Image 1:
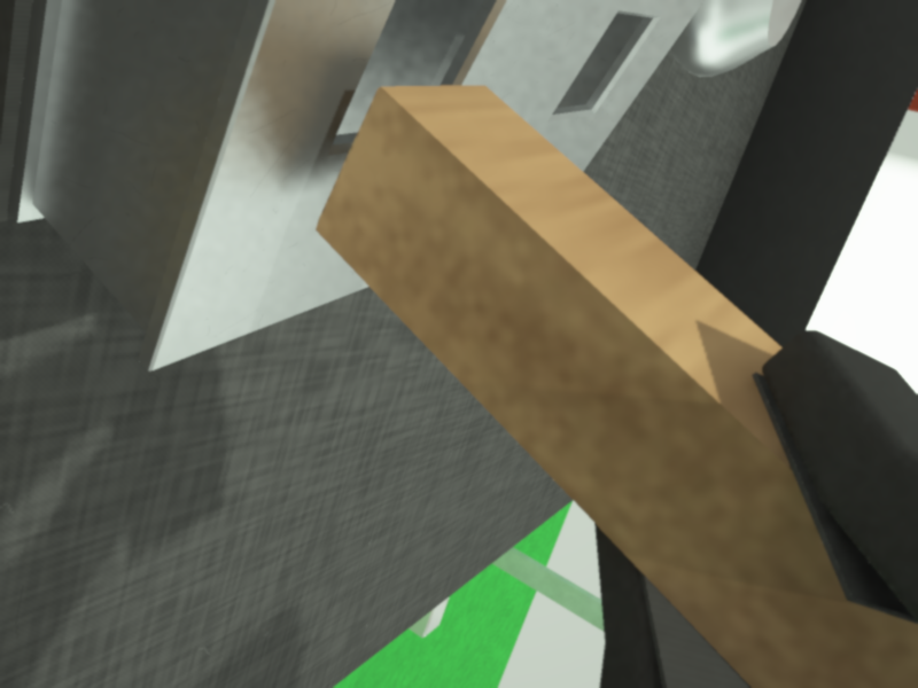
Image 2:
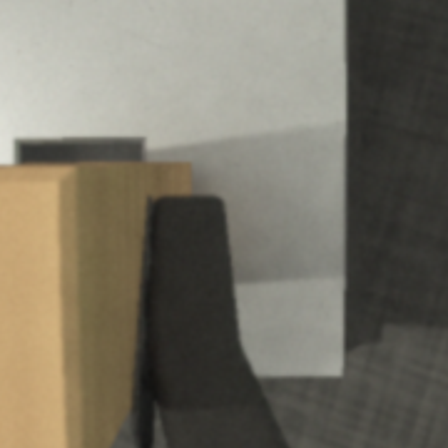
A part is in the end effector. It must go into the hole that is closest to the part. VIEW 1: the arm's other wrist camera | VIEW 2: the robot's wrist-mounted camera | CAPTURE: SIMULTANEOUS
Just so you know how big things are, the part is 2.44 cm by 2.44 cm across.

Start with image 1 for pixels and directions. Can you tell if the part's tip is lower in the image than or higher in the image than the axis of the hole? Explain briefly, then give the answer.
Tip at (397, 151), hole at (420, 73)
Gap along the axis ≈ 4.6 mm
Pushed straight in, it lands at (376, 133)
Its miss has a component of 73.9 px down in the image
Scale that way ≈ 6.76 px/mm
Offset = 73.9 / 6.76 = 10.9 mm
Final answer: Lower

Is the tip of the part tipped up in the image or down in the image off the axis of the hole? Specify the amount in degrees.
Up, 1 degree

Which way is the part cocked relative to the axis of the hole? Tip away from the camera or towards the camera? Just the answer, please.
Away
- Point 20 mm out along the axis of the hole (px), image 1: (517, 157)
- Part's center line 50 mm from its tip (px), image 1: (640, 385)
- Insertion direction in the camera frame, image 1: [-0.70, -0.68, 0.21]
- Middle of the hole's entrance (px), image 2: (79, 205)
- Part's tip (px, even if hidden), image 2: (127, 226)
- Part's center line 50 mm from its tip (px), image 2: (76, 252)
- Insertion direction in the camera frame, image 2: [0.01, -0.05, 1.00]
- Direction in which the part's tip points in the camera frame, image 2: [0.01, -0.09, 1.00]
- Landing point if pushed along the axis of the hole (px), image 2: (130, 225)
